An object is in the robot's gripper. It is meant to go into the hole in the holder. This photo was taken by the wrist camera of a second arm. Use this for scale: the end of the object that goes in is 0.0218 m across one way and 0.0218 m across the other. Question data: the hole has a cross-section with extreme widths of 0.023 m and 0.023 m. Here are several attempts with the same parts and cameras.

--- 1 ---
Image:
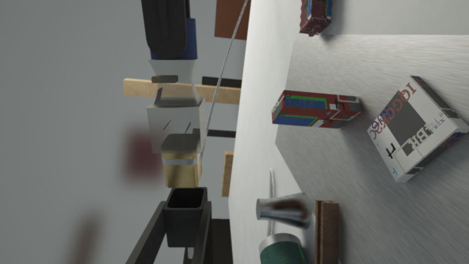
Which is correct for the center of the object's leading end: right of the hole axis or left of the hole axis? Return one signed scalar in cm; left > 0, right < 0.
0.00
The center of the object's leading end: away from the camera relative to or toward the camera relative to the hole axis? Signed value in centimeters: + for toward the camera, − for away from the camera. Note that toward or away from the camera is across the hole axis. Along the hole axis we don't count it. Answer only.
0.00
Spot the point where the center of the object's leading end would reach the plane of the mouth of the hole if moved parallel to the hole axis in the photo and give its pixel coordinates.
(186,197)
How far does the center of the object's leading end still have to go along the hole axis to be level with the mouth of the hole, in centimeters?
1.49 cm

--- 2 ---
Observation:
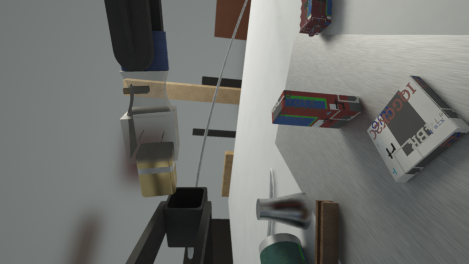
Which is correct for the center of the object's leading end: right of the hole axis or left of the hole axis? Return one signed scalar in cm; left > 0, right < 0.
1.67
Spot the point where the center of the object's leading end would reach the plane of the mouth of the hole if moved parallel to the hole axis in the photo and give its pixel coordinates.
(161,197)
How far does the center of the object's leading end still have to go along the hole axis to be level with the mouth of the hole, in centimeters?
0.87 cm

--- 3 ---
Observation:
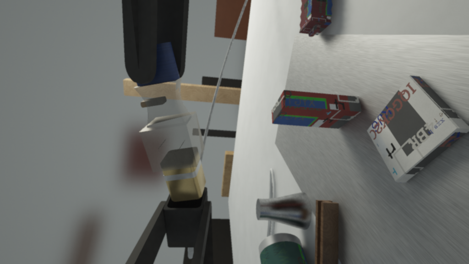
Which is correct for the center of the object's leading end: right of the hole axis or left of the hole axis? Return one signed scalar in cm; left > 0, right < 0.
-0.27
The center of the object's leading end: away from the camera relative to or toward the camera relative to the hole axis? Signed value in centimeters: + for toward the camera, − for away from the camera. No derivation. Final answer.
-0.33
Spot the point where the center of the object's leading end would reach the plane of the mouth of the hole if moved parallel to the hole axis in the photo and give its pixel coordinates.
(190,194)
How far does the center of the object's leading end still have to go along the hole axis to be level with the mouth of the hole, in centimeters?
0.25 cm

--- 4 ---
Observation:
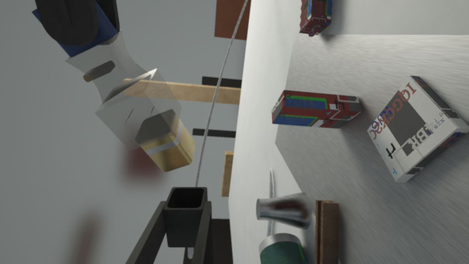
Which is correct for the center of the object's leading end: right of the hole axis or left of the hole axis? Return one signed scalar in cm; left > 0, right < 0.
0.20
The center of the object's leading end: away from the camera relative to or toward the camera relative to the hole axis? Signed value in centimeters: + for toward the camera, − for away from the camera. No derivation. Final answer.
-0.05
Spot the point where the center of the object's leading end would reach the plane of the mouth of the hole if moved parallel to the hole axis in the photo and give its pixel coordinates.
(183,197)
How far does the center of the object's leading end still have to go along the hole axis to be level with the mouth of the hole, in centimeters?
3.20 cm

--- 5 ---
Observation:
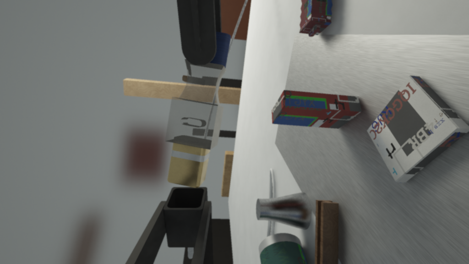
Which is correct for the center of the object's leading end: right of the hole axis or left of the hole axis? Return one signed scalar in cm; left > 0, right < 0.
-0.12
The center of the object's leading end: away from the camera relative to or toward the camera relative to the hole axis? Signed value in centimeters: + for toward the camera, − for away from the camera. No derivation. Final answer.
0.17
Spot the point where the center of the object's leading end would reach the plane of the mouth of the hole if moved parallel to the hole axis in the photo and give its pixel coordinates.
(188,198)
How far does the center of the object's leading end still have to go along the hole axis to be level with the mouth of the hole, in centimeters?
1.44 cm

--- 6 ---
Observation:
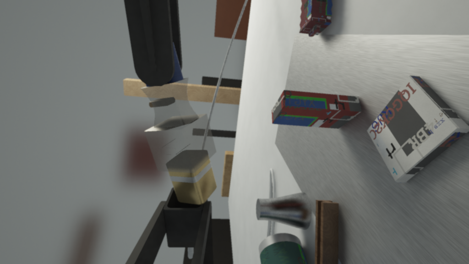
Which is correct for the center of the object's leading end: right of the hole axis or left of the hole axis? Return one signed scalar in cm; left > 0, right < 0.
-0.83
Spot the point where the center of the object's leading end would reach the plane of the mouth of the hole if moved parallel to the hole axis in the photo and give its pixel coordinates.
(198,197)
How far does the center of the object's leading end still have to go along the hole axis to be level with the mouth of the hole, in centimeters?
0.27 cm
